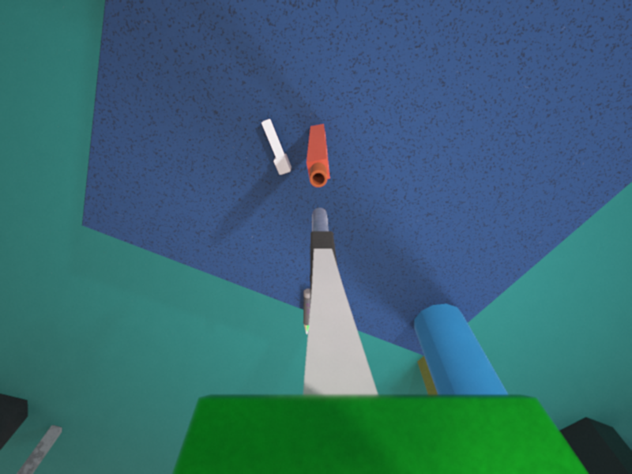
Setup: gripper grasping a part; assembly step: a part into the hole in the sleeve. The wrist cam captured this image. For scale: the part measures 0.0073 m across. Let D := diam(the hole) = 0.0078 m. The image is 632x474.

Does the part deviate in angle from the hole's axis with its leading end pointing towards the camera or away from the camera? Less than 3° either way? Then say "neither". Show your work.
Leading end at (319, 214)
10 mm back along its center line: (319, 223)
If it were straight, that would be at (319, 224)
The difference has a component of 0.4 px towards the camera
At about 1.88 px/mm, that's 0.4 / 1.88 = 0.2 mm
Its rear end leans asin(0.2 / 10) = 1° that way, so its leading end points away from the camera
Answer: neither
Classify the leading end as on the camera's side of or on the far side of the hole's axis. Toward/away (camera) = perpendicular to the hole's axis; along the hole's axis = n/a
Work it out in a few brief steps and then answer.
Leading end at (319, 214), hole at (318, 179)
Gap along the axis ≈ 42.9 mm
Pushed straight in, it lands at (319, 183)
Its miss has a component of 4.0 px away from the camera
Scale that way ≈ 1.54 px/mm
Offset = 4.0 / 1.54 = 2.6 mm
Answer: far side
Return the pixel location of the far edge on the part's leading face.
(319, 220)
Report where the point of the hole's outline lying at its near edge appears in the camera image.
(318, 173)
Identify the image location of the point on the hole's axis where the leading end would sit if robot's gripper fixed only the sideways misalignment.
(318, 209)
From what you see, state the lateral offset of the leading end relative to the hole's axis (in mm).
2.6 mm
